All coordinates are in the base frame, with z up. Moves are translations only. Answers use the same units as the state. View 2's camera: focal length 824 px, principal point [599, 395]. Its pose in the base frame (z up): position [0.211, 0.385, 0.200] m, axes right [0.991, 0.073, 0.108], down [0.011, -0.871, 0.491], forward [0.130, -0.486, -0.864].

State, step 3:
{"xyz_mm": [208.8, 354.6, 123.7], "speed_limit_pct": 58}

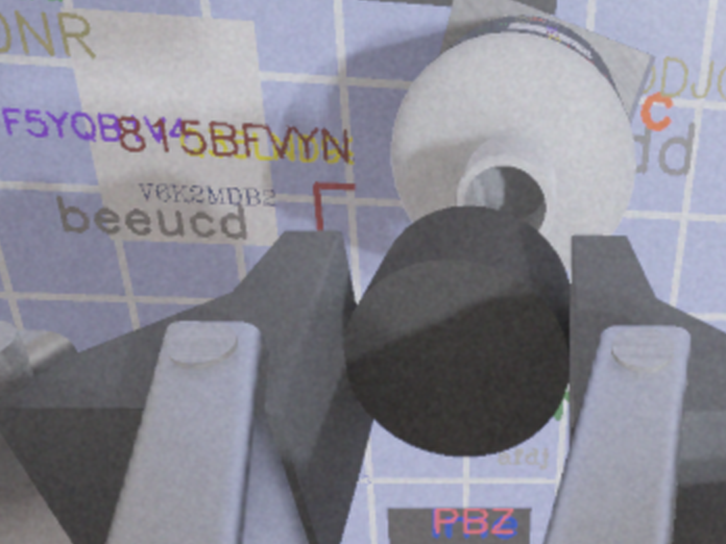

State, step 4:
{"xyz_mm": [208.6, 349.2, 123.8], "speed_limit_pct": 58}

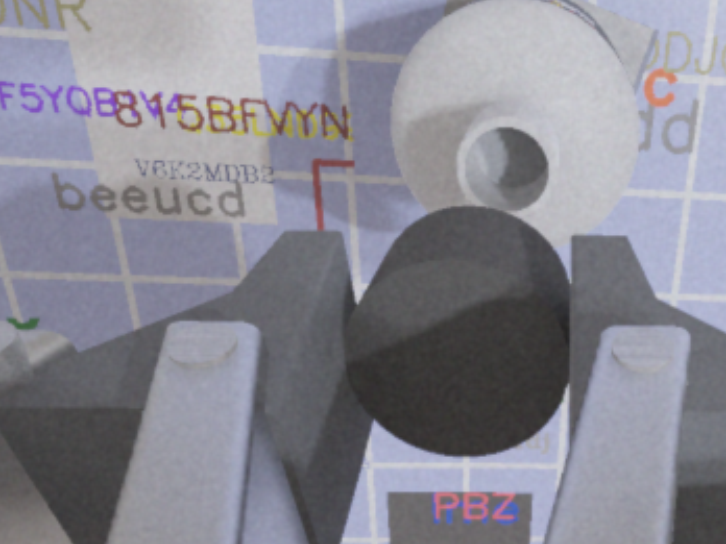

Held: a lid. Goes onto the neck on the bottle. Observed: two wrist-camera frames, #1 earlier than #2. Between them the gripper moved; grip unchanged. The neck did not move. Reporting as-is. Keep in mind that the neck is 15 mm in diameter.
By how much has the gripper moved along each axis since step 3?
[-0.2, -5.4, 0.1]
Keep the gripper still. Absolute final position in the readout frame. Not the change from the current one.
[208.6, 349.2, 123.8]
